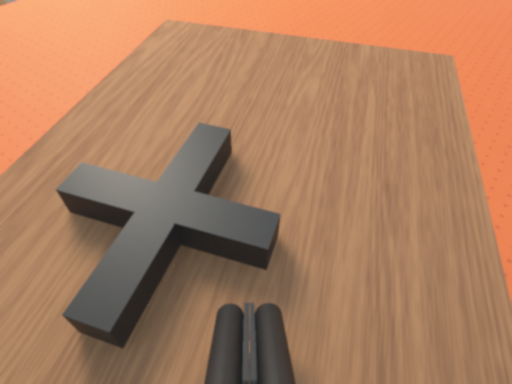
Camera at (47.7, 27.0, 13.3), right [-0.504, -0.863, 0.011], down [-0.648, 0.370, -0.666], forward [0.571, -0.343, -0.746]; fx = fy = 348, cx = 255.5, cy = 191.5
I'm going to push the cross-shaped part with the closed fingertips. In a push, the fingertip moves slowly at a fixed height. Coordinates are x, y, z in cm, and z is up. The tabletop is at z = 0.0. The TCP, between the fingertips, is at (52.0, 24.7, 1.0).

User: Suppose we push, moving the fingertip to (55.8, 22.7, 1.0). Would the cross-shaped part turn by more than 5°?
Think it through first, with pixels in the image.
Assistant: The push goes from (249, 318) to (245, 221).
In the image, it goes mostly up.
The center of mass is at (168, 213).
The push's line passes right of the center of mass.
Pushing up, right of the center of mass, turns it counterclockwise.
Answer: Yes.
